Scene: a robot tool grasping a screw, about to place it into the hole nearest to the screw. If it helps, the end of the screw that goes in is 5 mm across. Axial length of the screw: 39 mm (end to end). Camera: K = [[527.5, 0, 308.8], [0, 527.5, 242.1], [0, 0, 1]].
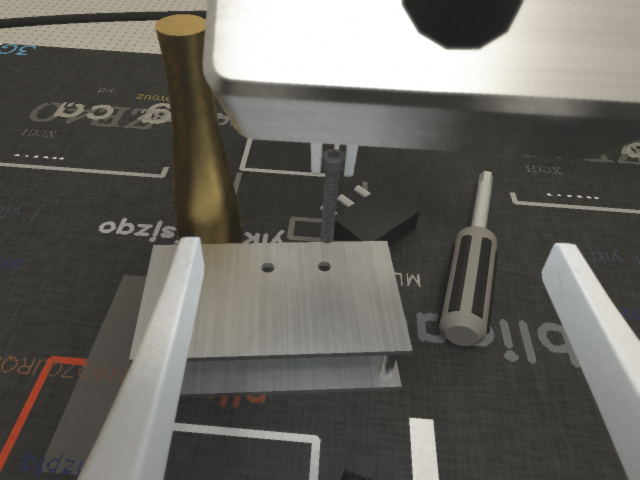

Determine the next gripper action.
It's lined up and straight, so slide it straight in.
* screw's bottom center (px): [326, 239]
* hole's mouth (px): [324, 266]
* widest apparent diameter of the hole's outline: 13 px
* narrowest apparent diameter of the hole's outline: 10 px
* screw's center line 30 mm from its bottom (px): [332, 176]
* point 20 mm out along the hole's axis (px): [327, 230]
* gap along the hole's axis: 15.1 mm
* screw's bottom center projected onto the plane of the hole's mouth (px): [324, 266]
